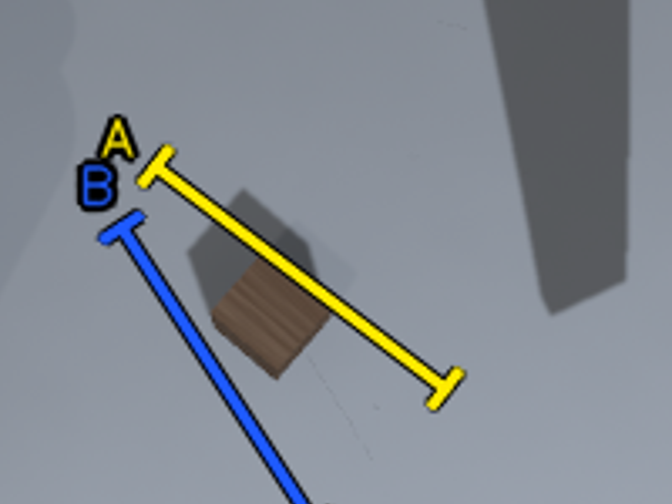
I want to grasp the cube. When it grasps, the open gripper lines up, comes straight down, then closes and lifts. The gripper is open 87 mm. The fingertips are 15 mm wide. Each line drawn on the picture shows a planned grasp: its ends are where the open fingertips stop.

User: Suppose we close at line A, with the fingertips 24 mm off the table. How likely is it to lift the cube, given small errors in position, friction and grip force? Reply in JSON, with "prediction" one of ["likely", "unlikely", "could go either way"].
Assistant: {"prediction": "unlikely"}
